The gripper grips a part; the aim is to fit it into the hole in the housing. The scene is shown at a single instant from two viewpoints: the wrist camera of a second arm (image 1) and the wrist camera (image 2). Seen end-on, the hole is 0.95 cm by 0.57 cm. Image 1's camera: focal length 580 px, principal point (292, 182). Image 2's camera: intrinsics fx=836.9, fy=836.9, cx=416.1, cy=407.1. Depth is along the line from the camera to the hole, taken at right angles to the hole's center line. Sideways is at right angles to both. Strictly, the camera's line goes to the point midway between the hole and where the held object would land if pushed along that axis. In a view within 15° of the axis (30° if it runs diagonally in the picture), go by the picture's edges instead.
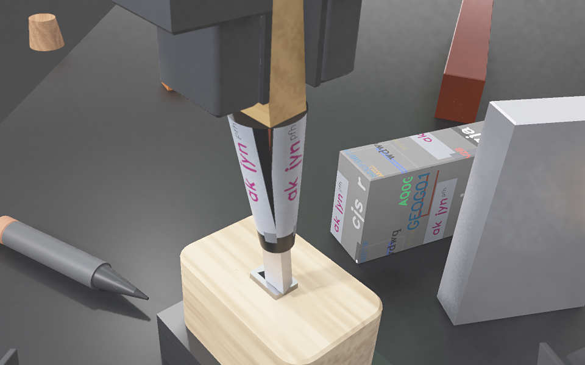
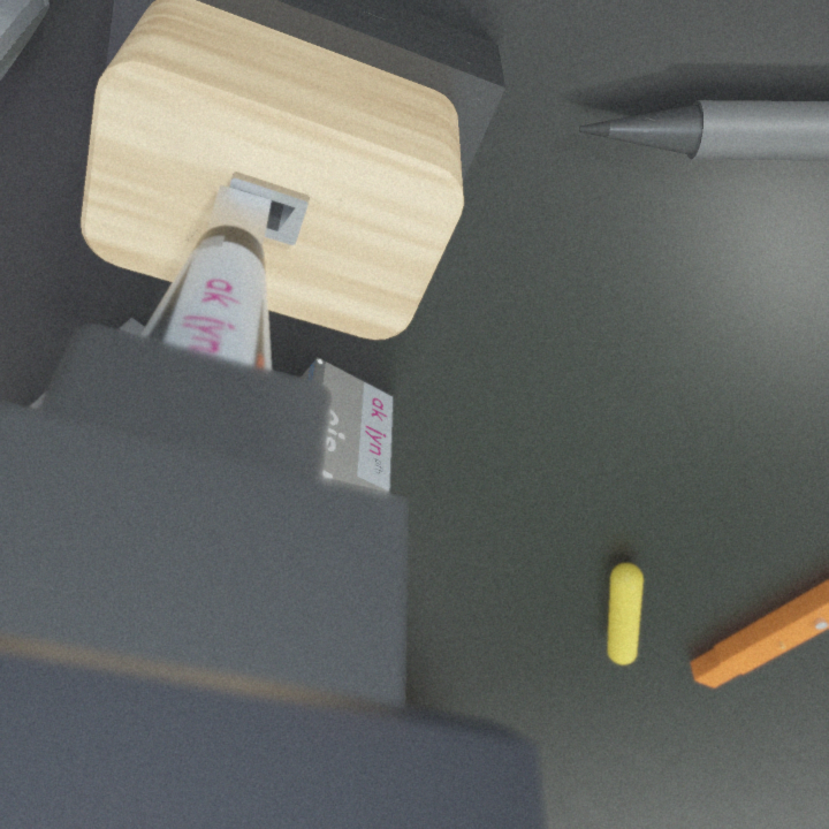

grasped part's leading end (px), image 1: (280, 283)
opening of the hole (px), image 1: (273, 277)
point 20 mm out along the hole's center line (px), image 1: (276, 226)
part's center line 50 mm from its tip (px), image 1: (270, 147)
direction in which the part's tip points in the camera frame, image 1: [0.04, 0.80, 0.60]
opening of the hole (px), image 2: (264, 212)
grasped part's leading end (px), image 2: (242, 204)
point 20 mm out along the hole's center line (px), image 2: (246, 281)
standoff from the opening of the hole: 0.5 mm
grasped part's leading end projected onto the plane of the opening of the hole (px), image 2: (243, 203)
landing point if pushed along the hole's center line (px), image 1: (280, 284)
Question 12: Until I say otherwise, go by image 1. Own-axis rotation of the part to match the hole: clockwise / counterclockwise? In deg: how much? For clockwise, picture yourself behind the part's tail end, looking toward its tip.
clockwise, 1 degree
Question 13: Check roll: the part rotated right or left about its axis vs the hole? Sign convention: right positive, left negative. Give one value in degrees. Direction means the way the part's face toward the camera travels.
1
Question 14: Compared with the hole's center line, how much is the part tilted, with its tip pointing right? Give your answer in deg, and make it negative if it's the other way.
5
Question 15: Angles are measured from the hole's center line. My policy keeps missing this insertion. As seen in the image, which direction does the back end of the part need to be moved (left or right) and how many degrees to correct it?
Right, 5 degrees
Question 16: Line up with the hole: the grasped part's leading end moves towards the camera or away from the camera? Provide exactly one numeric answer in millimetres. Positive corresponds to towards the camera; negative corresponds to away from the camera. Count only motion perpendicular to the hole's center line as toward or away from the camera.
-3.1
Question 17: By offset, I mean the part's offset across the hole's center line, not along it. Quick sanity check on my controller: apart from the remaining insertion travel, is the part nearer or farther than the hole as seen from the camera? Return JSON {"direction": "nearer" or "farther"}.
{"direction": "nearer"}
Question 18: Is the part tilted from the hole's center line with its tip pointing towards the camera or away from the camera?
away
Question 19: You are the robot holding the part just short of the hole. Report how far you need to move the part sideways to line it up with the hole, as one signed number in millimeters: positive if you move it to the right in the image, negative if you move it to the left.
-2.1 mm
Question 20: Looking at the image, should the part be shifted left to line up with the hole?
Yes
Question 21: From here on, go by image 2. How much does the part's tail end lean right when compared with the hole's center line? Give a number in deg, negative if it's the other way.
1
